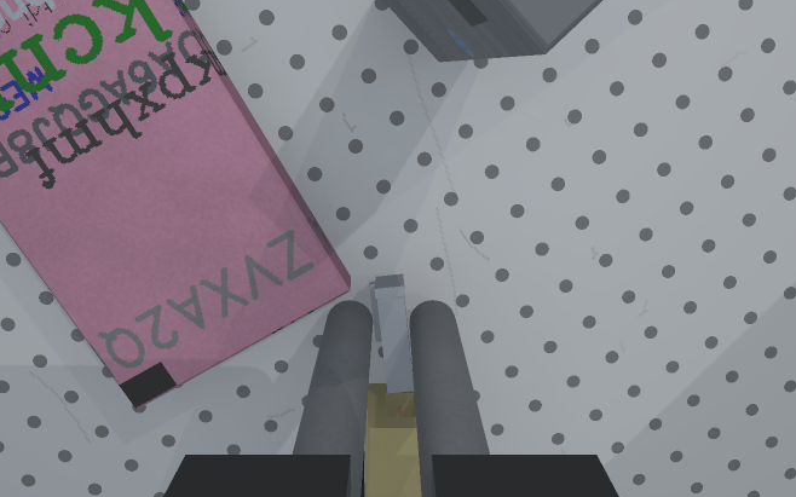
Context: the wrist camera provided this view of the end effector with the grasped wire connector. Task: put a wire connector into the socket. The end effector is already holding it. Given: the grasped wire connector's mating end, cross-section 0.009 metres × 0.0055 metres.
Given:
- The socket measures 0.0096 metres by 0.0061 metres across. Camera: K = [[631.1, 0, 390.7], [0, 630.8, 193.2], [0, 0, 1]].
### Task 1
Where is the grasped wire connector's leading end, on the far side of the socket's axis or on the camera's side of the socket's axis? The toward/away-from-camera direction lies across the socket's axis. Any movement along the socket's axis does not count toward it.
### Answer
Far side
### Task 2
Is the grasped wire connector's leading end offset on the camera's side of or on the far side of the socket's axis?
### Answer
Far side
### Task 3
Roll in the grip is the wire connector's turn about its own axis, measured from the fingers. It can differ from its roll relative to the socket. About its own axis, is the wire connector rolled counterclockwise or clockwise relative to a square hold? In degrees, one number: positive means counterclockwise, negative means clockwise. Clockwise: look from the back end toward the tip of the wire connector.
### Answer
0
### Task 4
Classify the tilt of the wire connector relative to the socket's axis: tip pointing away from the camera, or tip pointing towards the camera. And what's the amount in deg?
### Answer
Towards, 5°
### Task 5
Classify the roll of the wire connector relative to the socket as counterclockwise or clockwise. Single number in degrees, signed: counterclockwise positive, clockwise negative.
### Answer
-3
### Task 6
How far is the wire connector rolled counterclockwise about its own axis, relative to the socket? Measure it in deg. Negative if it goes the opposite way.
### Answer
-3
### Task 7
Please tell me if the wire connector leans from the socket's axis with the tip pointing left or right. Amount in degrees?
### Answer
Right, 8°
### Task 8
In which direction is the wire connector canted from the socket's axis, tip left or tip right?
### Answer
Right
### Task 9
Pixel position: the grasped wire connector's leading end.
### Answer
[400, 384]
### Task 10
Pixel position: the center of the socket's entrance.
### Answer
[401, 404]
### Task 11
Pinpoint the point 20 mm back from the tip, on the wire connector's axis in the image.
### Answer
[390, 293]
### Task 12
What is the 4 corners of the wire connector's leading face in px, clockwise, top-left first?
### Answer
[388, 377], [412, 374], [414, 392], [387, 394]
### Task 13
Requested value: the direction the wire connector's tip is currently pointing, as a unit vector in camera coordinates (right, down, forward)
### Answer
[0.11, 0.99, 0.11]
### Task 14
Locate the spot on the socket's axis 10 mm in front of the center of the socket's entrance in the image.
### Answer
[403, 359]
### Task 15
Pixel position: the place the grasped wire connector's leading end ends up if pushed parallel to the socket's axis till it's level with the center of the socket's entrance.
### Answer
[400, 394]
